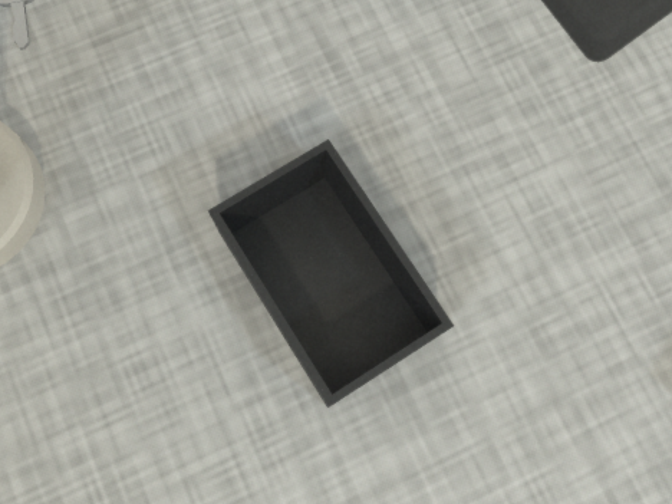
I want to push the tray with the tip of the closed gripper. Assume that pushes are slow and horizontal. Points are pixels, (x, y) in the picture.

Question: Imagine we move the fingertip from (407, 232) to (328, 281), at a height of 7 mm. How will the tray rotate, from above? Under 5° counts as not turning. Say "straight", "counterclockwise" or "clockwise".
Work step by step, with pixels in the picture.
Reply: In the picture, it goes mostly left.
The center of mass is at (327, 278).
The push's line passes through the center of mass.
Pushing left, through the center of mass, slides it with almost no turn.
Answer: straight
